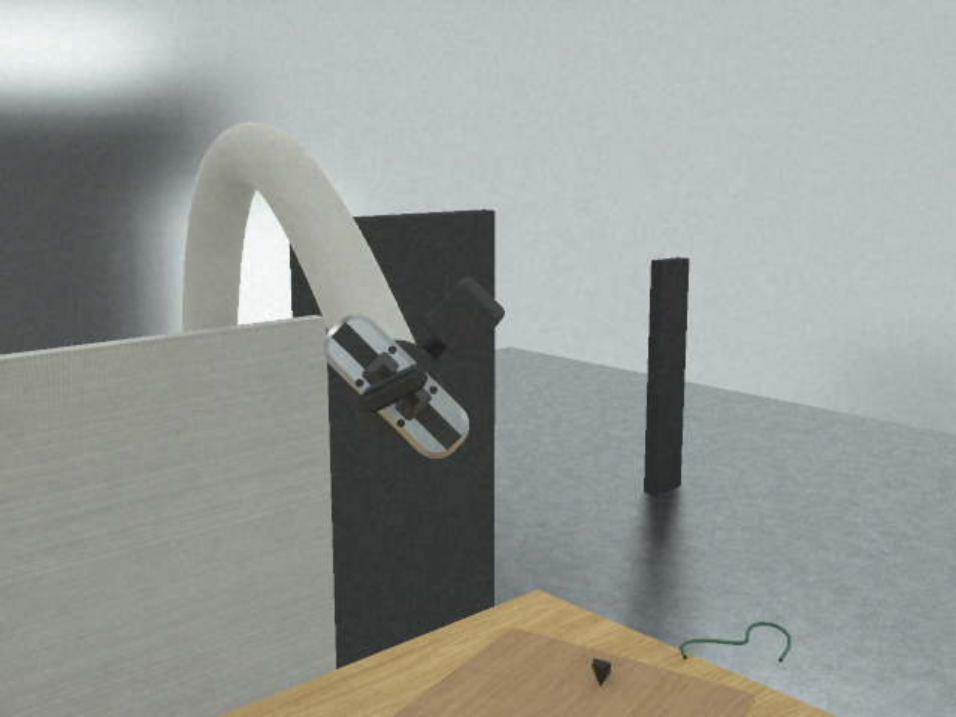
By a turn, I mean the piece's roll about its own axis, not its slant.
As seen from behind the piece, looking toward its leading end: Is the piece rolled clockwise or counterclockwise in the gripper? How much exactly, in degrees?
Counterclockwise, 18°
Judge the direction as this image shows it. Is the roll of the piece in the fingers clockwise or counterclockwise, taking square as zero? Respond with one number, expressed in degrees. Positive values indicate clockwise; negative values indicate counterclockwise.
18
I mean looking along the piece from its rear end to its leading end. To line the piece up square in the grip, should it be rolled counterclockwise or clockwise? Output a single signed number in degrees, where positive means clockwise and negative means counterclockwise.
18
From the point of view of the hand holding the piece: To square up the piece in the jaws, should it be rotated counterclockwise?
No
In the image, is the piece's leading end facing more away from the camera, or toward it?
Toward
